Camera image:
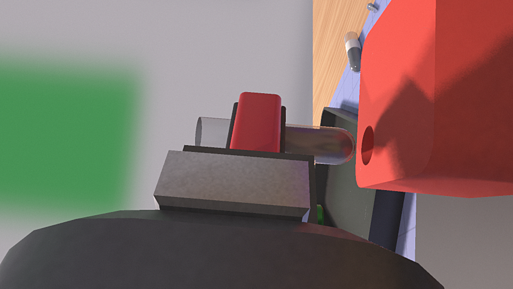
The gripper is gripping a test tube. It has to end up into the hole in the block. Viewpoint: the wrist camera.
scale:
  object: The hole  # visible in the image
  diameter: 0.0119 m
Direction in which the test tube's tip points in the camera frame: [1.00, 0.08, -0.01]
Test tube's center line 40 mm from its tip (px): (217, 136)

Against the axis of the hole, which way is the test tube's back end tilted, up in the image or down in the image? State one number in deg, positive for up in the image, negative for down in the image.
-1.1
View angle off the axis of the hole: 73.3°
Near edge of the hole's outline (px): (373, 145)
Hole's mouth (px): (367, 145)
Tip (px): (354, 147)
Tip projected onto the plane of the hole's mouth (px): (369, 149)
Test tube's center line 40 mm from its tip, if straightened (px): (216, 133)
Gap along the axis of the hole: 4.3 mm
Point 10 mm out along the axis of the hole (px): (333, 142)
